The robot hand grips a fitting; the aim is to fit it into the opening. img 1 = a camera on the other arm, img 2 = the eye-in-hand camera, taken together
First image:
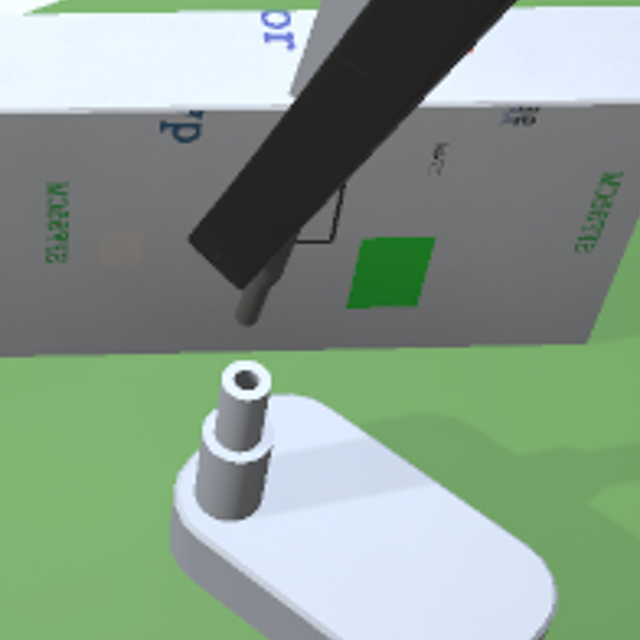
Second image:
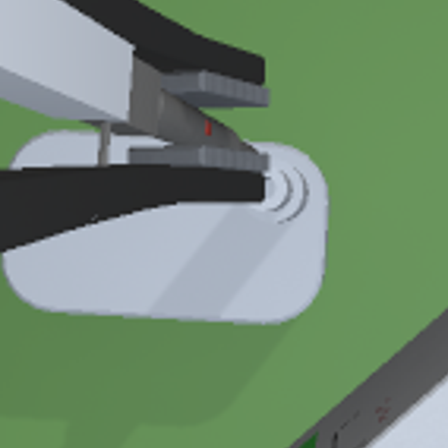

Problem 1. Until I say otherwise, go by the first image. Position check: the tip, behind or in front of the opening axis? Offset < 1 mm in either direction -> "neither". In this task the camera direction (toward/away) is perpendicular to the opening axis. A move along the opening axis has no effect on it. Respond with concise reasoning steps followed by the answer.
Tip at (246, 317), opening at (246, 380)
Gap along the axis ≈ 20.6 mm
Pushed straight in, it lands at (233, 396)
Its miss has a component of 18.5 px toward the viewer
Scale that way ≈ 5.05 px/mm
Offset = 18.5 / 5.05 = 3.7 mm
So: In front
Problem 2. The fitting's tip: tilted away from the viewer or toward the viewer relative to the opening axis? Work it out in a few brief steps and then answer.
If it were straight, the fitting would be seen about 38° from end-on
It's seen about 31° from end-on
Its tail end leans 38 - 31 = 7° toward the viewer, so its tip points away from the viewer
So: Away
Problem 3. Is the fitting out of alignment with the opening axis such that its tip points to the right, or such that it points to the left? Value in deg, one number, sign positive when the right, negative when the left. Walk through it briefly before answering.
Tip at (246, 317)
50 mm back along its center line: (319, 127)
If it were straight, that would be at (282, 77)
The difference has a component of 43.3 px to the right
At about 7.97 px/mm, that's 43.3 / 7.97 = 5.4 mm
Its tail end leans asin(5.4 / 50) = 6° that way, so its tip points to the left
So: -6
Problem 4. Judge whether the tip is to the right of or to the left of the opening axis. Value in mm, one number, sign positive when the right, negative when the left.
-1.6
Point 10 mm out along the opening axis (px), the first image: (252, 342)
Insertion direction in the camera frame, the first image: [-0.02, 0.57, 0.82]
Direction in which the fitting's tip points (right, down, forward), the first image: [-0.11, 0.43, 0.90]
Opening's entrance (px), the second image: (263, 187)
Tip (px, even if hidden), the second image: (249, 157)
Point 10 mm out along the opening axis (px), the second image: (258, 185)
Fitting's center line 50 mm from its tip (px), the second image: (121, 95)
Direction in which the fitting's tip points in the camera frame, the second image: [0.14, 0.07, 0.99]
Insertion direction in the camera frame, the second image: [-0.02, 0.00, 1.00]
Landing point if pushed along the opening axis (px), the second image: (262, 164)
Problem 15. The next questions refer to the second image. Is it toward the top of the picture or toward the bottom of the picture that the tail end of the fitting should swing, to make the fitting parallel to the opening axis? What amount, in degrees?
Down, 4°
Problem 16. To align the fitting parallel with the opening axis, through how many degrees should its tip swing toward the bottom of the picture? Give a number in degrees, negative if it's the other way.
-4
